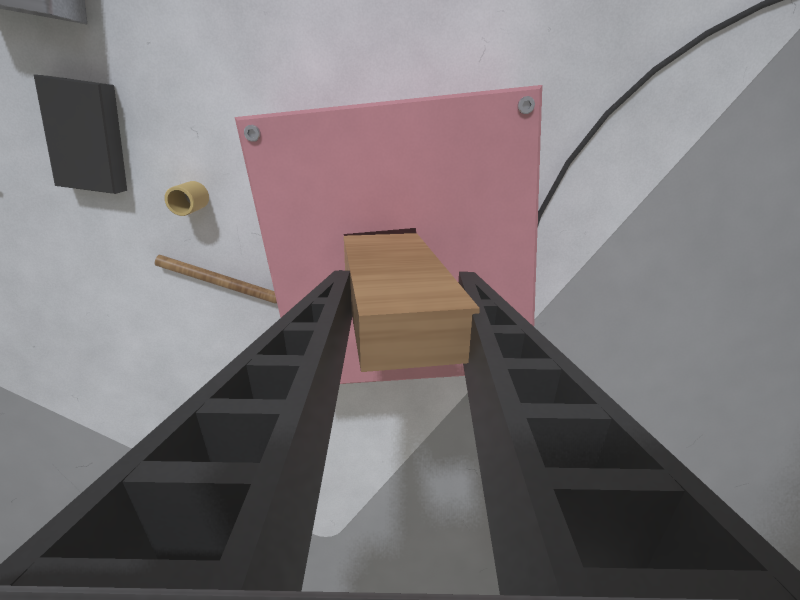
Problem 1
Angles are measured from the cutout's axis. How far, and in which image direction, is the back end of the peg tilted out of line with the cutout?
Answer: 11° to the right
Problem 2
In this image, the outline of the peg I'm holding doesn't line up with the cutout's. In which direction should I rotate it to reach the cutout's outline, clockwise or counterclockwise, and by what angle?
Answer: Counterclockwise, 6°.
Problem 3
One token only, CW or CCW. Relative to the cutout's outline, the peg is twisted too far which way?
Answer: CW
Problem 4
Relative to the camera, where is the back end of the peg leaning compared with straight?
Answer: Toward the camera
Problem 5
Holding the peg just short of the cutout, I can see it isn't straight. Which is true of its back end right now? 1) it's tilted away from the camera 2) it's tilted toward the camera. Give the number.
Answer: 2
